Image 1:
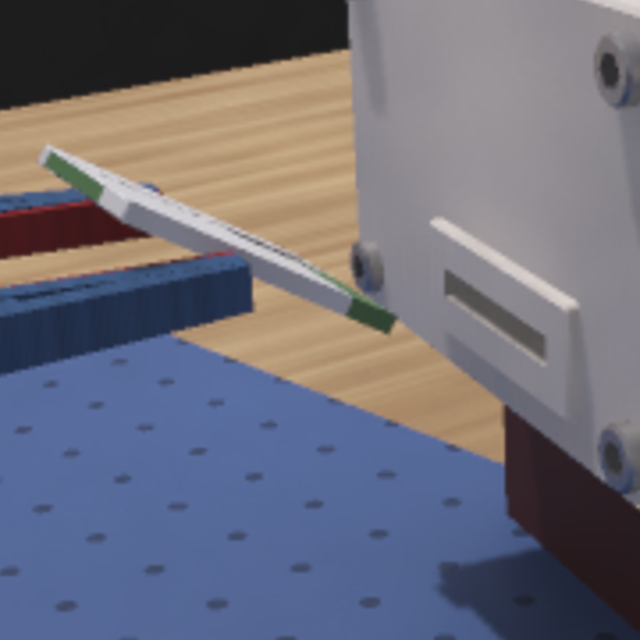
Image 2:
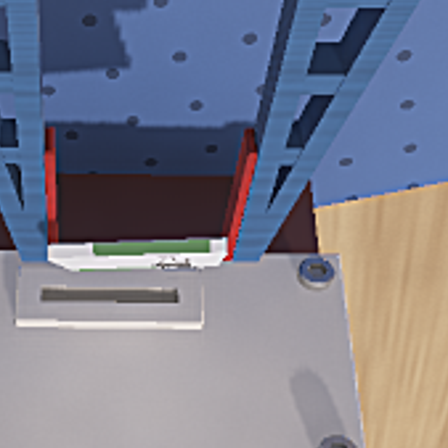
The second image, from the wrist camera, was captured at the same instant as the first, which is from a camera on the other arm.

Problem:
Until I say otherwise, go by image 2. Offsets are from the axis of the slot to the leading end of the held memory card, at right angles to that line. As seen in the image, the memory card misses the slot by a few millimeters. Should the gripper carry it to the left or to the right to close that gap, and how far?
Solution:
To the left, 6 mm
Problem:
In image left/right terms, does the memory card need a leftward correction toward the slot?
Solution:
Yes
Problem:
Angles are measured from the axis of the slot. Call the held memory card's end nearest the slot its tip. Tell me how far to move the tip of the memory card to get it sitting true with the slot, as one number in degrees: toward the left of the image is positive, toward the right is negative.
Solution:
3°
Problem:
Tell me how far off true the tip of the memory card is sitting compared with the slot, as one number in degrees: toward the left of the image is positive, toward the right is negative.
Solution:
-3°
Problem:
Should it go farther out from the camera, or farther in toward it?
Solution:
Farther out from the camera, 3 mm.
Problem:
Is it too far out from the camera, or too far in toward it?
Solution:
Too far in toward the camera, 3 mm.
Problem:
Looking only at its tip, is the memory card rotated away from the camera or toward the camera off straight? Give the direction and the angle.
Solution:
Away from the camera, 32°
